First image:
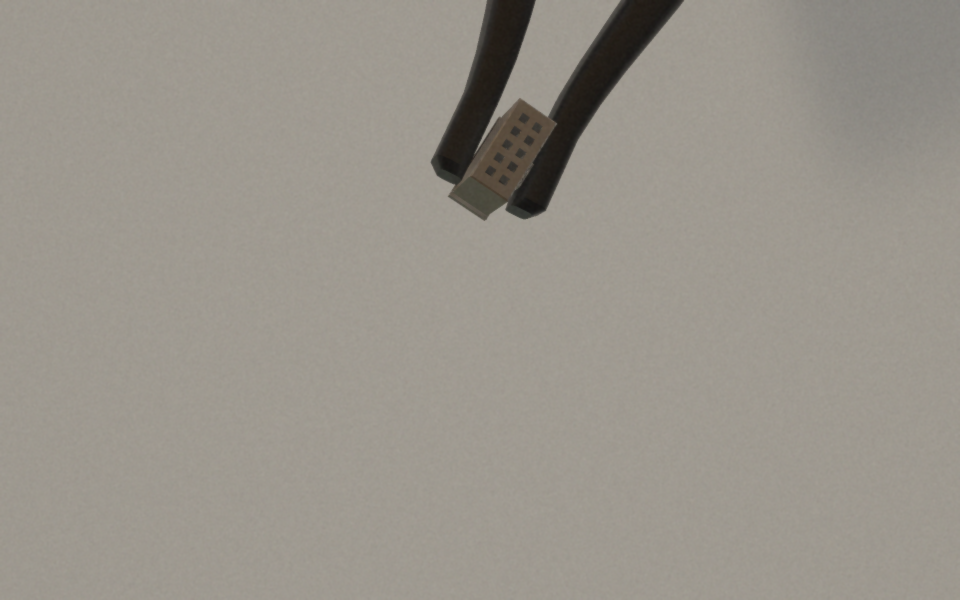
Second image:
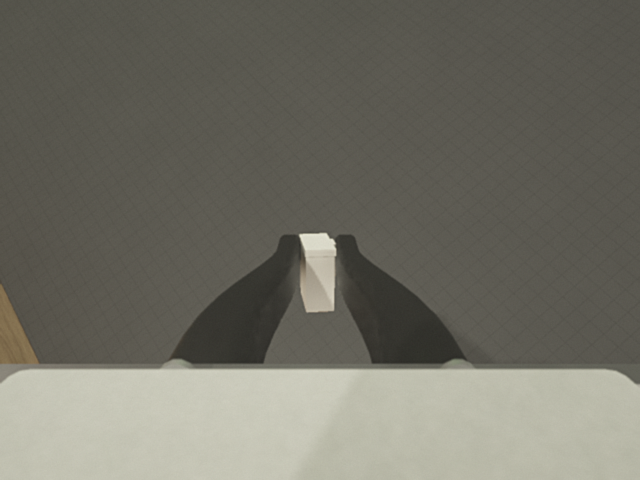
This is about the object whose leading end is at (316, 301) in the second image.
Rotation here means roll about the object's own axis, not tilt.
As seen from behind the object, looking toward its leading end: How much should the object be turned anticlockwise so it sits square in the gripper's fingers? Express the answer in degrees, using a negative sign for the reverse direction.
-7

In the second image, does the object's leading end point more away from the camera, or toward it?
Away

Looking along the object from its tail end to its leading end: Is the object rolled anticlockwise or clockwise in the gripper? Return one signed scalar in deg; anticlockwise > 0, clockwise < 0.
7

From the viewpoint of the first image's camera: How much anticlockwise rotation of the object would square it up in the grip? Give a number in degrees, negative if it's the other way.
7
